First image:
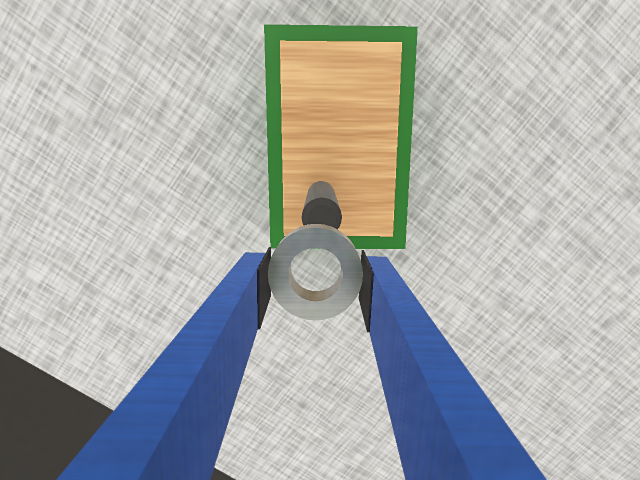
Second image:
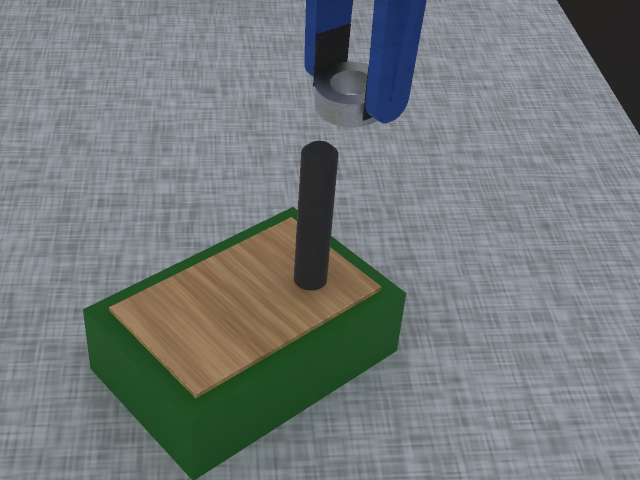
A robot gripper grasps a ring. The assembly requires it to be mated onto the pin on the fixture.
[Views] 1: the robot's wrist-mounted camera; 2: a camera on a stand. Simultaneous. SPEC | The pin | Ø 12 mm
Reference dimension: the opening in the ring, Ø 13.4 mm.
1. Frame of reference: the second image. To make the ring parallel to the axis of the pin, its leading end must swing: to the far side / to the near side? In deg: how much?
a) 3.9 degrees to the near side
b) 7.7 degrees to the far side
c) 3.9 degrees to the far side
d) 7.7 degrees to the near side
a
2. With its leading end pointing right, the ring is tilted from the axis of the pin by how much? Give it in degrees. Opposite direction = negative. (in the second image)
3.5
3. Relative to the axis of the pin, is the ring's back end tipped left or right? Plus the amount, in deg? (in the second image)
Left, 3.5 degrees
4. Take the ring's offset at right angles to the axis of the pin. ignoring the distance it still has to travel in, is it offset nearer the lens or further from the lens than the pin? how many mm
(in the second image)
further from the lens, 6.4 mm
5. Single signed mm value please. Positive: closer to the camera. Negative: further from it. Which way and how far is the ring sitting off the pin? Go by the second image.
-6.4
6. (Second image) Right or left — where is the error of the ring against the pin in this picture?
Right
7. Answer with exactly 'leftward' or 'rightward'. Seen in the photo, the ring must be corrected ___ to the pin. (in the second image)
leftward
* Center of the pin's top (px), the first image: [321, 218]
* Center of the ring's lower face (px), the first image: [316, 266]
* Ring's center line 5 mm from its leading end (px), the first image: [315, 271]
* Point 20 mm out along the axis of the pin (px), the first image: [322, 234]
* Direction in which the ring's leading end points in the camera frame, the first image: [-0.01, -0.14, 0.99]
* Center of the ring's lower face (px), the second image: [351, 105]
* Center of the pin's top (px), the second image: [320, 147]
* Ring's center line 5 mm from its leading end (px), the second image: [351, 92]
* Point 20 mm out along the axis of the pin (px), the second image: [324, 94]
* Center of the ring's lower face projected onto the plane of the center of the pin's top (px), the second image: [347, 139]
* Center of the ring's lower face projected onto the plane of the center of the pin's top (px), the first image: [316, 253]
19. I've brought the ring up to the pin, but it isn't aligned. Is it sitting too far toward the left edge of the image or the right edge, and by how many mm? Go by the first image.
The left edge, 1.6 mm
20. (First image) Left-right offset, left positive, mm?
1.6 mm
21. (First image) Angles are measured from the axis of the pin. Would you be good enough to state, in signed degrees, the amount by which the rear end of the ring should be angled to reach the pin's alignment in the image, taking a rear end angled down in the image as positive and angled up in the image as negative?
+5.2°
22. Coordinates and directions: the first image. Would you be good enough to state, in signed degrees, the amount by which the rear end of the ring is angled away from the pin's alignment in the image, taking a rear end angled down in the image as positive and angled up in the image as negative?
-5.2°
